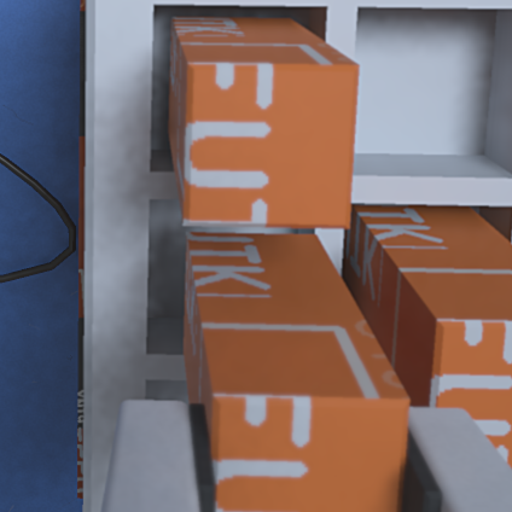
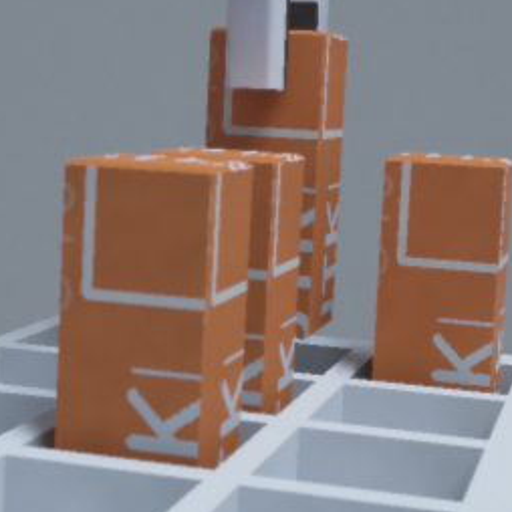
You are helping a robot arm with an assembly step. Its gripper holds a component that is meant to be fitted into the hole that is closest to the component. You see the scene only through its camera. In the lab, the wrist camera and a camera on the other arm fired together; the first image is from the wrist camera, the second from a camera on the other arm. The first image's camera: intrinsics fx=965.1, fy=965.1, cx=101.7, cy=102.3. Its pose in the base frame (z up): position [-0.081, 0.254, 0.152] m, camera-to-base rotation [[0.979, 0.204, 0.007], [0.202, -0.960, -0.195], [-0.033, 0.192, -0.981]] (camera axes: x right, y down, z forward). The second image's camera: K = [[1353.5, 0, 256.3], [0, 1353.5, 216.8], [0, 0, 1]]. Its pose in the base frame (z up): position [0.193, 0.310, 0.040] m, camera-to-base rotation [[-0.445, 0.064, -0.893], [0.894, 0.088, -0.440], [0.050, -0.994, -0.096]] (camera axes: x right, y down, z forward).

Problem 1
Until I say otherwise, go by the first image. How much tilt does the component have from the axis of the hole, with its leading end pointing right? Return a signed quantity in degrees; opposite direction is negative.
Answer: 0
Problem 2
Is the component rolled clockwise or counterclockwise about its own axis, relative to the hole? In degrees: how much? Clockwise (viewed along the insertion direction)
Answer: 0°
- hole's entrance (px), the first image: [229, 279]
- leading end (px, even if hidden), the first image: [248, 292]
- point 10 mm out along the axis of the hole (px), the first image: [235, 301]
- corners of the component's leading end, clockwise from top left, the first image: [191, 234], [311, 237], [305, 348], [187, 346]
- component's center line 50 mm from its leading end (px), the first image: [295, 449]
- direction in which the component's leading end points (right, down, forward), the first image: [0.03, -0.19, 0.98]
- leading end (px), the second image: [266, 326]
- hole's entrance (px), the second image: [267, 354]
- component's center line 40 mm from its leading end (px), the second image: [276, 125]
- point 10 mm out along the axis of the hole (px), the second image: [270, 305]
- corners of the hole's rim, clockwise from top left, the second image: [174, 359], [218, 335], [353, 348], [322, 375]
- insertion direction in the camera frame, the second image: [-0.05, 0.99, 0.10]
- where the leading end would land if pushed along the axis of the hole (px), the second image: [264, 356]
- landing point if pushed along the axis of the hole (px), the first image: [244, 279]
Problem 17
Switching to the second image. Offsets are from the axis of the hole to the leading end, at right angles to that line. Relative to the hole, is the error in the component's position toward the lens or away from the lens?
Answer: Toward the lens
